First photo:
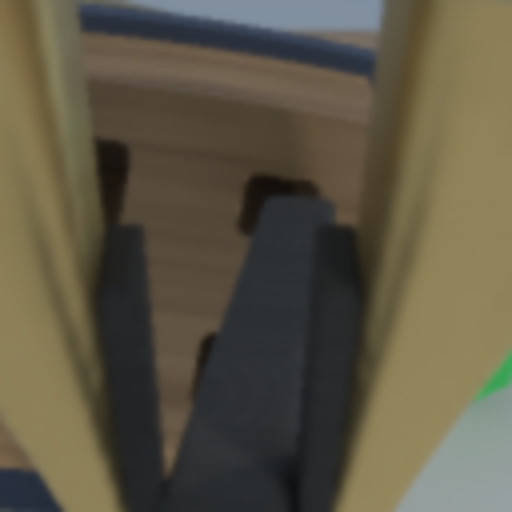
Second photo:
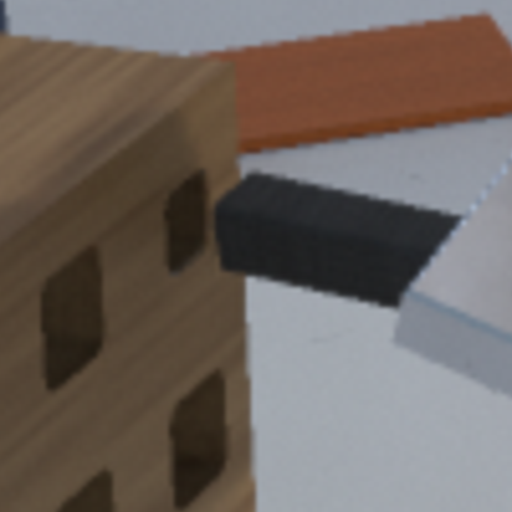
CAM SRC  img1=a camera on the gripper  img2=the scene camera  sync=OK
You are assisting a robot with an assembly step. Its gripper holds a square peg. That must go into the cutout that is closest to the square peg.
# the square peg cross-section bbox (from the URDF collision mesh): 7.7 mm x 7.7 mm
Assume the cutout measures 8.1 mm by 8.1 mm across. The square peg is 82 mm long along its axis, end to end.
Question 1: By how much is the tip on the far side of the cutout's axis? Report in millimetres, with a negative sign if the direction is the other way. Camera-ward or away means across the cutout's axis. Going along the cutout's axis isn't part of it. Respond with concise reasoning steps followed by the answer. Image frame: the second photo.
The second photo: tip at (239, 220), cutout at (188, 222)
The first photo: tip at (299, 228), cutout at (277, 210)
Let g be the gap along the axis, d the offset away from the second photo's camera, and s the offset downward in the second photo
s ≈ -0.8 mm
In the second photo it looks 4.9 mm out along the axis: 0.89 g + 0.45 d = 4.9
In the first photo it looks 2.0 mm across the axis (right is positive): 0.68 d - 0.73 s = 2.0
Solving: g = 4.5 mm, d = 2.1 mm
So: 2.1
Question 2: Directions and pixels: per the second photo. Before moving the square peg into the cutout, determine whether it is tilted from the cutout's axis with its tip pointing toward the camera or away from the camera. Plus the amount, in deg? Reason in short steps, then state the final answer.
Tip at (239, 220)
20 mm back along its center line: (407, 258)
If it were straight, that would be at (424, 245)
The difference has a component of 12.5 px toward the camera
At about 4.27 px/mm, that's 12.5 / 4.27 = 2.9 mm
Its rear end leans asin(2.9 / 20) = 8° that way, so its tip points away from the camera
So: 8 degrees away
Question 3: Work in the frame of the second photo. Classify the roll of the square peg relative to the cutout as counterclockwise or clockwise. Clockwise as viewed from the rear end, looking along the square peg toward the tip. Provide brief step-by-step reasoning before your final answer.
Across its tip, its midline runs from (233, 186) to (245, 254)
Matched to the cutout, that would run from (237, 183) to (241, 257)
So it's rolled about 11° counterclockwise
So: counterclockwise
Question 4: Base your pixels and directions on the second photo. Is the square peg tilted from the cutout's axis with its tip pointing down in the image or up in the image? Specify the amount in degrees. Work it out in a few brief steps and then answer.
Tip at (239, 220)
20 mm back along its center line: (407, 258)
If it were straight, that would be at (424, 245)
The difference has a component of 15.1 px down in the image
At about 10.64 px/mm, that's 15.1 / 10.64 = 1.4 mm
Its rear end leans asin(1.4 / 20) = 4° that way, so its tip points up in the image
So: 4 degrees up
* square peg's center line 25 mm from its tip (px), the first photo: (276, 318)
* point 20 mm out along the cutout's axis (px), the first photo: (290, 280)
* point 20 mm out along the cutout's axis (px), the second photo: (373, 247)
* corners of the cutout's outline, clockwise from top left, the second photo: (166, 200), (205, 168), (209, 245), (170, 278)
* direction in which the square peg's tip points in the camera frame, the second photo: [-0.88, -0.08, 0.47]
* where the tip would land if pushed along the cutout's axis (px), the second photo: (198, 215)
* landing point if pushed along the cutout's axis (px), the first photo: (296, 214)
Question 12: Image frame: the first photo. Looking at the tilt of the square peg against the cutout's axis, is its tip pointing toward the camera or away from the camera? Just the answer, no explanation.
away
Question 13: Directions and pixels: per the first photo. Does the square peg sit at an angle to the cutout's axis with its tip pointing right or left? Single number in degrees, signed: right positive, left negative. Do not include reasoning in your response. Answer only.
9
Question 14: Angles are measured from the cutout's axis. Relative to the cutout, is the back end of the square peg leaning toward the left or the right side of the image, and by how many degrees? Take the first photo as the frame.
Toward the left side, 9 degrees
